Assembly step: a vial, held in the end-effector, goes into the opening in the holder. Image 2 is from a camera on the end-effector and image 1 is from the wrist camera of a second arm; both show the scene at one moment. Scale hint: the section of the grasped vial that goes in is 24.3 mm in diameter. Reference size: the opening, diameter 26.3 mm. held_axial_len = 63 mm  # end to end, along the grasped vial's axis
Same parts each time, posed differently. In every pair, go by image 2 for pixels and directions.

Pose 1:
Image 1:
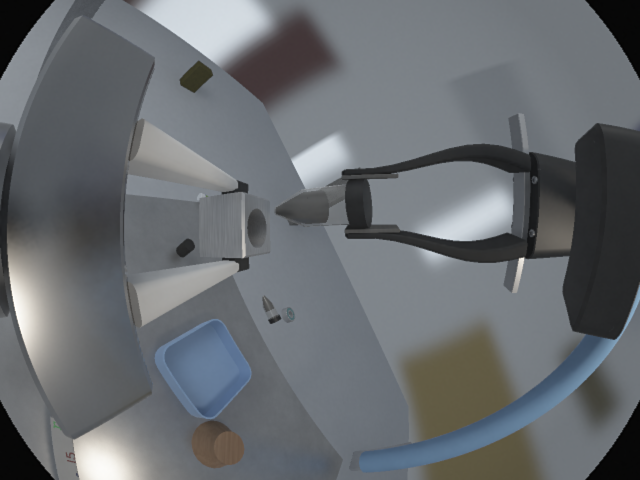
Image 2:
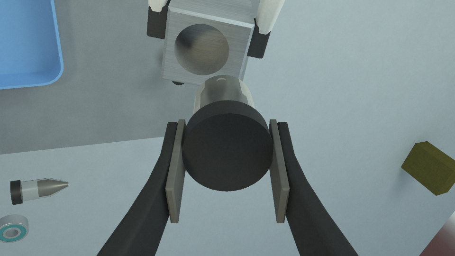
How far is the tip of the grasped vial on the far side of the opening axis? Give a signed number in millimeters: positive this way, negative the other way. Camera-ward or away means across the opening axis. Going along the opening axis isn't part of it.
11.8

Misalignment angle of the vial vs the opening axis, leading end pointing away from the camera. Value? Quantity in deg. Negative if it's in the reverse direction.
9

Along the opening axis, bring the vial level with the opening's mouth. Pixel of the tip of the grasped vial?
(221, 74)

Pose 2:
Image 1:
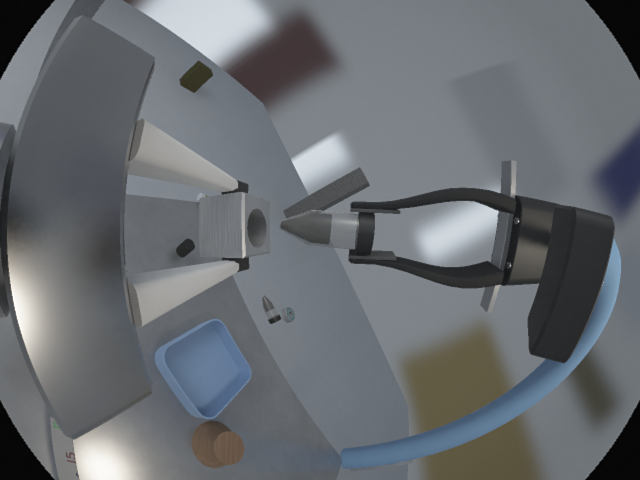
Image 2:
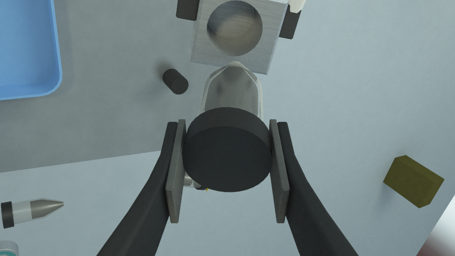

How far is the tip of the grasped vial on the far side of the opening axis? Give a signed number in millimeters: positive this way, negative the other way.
13.5

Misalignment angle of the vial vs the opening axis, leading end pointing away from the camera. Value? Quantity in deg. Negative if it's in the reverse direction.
-3

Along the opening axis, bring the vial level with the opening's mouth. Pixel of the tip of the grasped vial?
(233, 58)

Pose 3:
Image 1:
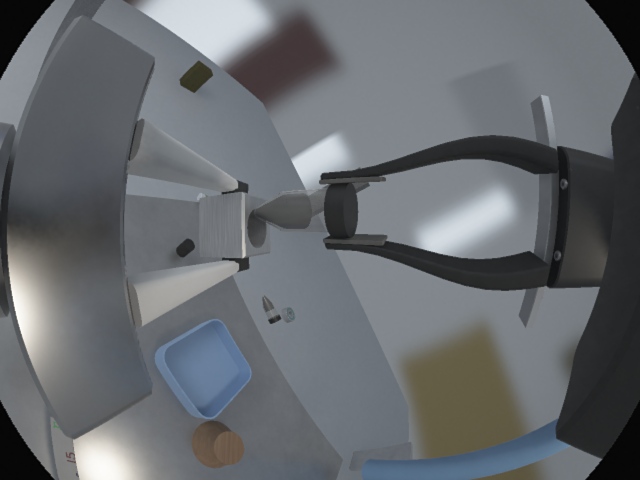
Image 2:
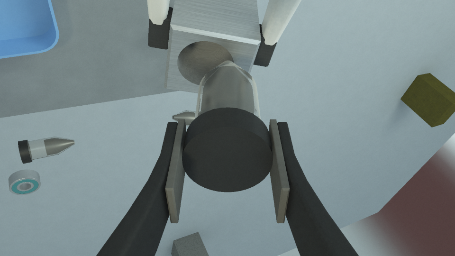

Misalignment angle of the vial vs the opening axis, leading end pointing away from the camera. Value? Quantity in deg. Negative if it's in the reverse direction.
10

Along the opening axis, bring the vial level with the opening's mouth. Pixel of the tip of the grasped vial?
(228, 65)

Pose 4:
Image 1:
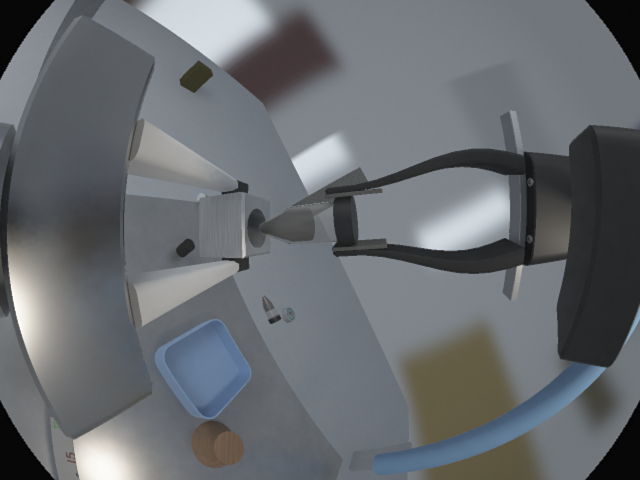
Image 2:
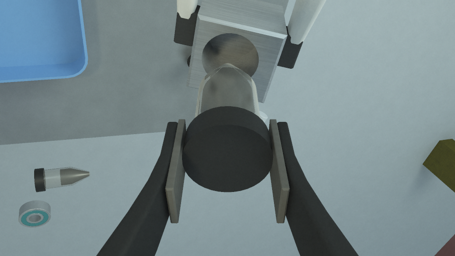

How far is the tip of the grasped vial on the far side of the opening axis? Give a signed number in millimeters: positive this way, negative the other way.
4.4

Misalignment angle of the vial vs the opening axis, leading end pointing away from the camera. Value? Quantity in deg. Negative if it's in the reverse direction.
3

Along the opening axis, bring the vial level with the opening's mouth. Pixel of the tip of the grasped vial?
(227, 68)
